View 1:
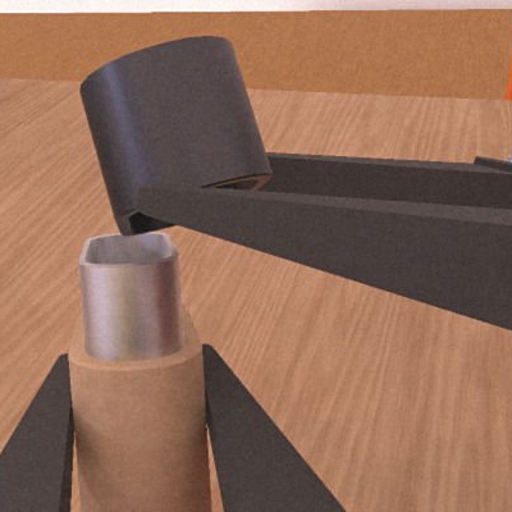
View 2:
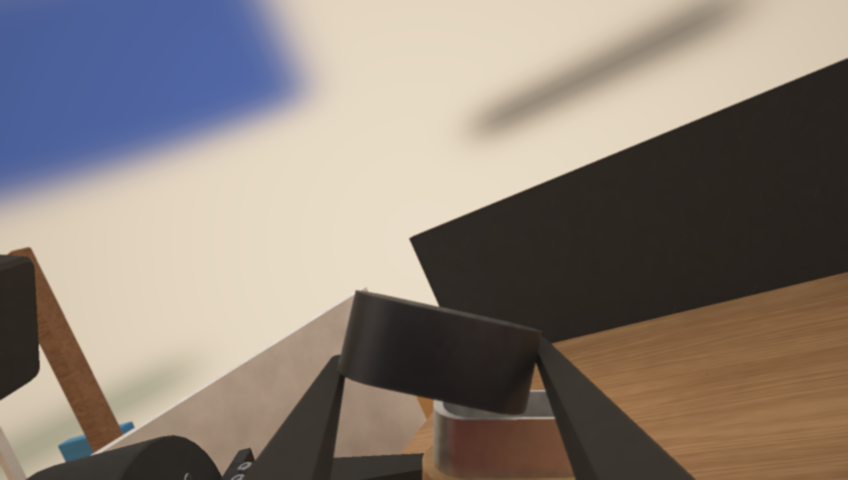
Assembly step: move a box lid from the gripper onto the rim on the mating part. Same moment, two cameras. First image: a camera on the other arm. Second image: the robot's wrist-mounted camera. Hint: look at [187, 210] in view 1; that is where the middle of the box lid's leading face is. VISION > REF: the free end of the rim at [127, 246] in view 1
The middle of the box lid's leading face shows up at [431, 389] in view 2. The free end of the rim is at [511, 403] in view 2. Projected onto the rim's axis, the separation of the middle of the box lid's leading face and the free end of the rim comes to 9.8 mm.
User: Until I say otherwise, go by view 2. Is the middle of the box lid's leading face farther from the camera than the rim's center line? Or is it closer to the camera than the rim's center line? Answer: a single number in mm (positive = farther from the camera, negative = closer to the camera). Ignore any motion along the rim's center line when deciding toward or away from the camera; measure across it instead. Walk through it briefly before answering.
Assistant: View 2: leading end at [431, 389], rim at [511, 403]
View 1: leading end at [187, 210], rim at [127, 246]
Let g be the gap along the axis, d the offset away from view 2's camera, and s the offset to the right in view 2
s ≈ -23.4 mm
In view 2 it looks 2.4 mm out along the axis: 0.91 g + 0.41 d + 0.03 s = 2.4
In view 1 it looks 11.5 mm across the axis (right is positive): -0.99 d + 0.11 s = 11.5
Solving: g = 9.8 mm, d = -14.2 mm
Final answer: -14.2

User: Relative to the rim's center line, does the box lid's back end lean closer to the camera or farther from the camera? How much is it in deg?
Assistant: Farther, 13°

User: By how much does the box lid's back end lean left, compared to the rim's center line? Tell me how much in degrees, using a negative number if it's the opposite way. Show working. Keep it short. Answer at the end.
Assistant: Leading end at [431, 389]
20 mm back along its center line: [446, 319]
If it were straight, that would be at [431, 320]
The difference has a component of 13.9 px right
At about 3.56 px/mm, that's 13.9 / 3.56 = 3.9 mm
Its back end leans asin(3.9 / 20) = 11° that way, so its leading end points left
Final answer: -11

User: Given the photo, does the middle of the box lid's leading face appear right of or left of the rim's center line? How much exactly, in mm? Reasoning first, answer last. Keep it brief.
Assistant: Leading end at [431, 389], rim at [511, 403]
Gap along the axis ≈ 9.8 mm
Pushed straight on, it lands at [430, 422]
Its miss has a component of 79.8 px left
Scale that way ≈ 3.4 px/mm
Offset = 79.8 / 3.4 = 23.5 mm
Final answer: Left, 23.5 mm

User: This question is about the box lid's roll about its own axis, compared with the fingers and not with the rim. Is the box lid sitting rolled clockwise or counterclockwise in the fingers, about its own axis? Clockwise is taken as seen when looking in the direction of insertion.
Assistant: Counterclockwise

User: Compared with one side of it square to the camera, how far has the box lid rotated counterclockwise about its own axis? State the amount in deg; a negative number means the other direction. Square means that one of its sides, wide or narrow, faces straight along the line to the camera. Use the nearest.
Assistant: 5

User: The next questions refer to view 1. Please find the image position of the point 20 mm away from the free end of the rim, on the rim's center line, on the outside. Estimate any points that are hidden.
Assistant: [121, 157]

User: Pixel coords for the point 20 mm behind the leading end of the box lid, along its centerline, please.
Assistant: [158, 108]

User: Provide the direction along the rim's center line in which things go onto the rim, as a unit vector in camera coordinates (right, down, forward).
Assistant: [0.07, 0.99, 0.09]

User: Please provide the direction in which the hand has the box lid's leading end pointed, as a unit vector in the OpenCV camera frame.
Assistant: [0.26, 0.96, -0.13]

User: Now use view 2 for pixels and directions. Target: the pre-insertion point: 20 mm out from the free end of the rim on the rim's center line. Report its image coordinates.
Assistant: [512, 340]

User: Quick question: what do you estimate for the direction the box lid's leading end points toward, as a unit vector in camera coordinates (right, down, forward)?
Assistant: [-0.21, 0.97, -0.08]

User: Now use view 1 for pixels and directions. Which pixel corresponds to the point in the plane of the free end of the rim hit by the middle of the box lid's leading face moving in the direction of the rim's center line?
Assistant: [191, 263]

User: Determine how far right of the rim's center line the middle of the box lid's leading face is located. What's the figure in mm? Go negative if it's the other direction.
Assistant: 12.6

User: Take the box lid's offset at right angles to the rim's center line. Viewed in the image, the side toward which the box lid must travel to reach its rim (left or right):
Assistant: Left

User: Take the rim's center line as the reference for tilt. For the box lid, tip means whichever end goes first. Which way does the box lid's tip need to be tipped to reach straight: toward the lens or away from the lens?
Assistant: Away from the lens, by 12°.

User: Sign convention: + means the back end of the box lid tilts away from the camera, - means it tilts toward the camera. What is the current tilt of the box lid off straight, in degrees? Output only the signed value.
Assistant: +12
